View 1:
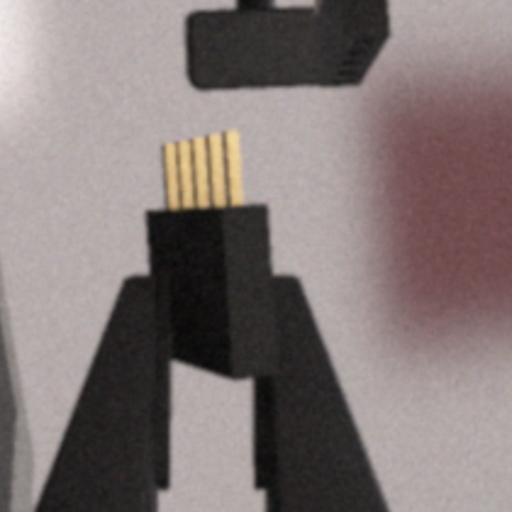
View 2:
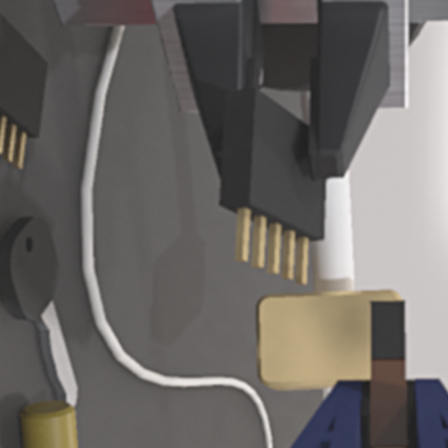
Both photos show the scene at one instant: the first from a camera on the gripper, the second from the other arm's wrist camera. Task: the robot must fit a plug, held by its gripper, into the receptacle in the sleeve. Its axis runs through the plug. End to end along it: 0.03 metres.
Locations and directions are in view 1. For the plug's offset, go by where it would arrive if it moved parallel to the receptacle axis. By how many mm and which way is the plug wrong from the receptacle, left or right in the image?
20.8 mm left
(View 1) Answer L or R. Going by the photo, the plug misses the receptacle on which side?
L
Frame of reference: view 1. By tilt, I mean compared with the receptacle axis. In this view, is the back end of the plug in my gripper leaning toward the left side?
No
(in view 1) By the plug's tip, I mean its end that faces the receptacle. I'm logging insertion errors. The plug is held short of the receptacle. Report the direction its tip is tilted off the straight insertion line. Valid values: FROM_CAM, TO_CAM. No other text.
TO_CAM
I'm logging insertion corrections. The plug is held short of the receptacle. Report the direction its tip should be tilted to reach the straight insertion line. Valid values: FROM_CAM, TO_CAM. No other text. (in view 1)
FROM_CAM
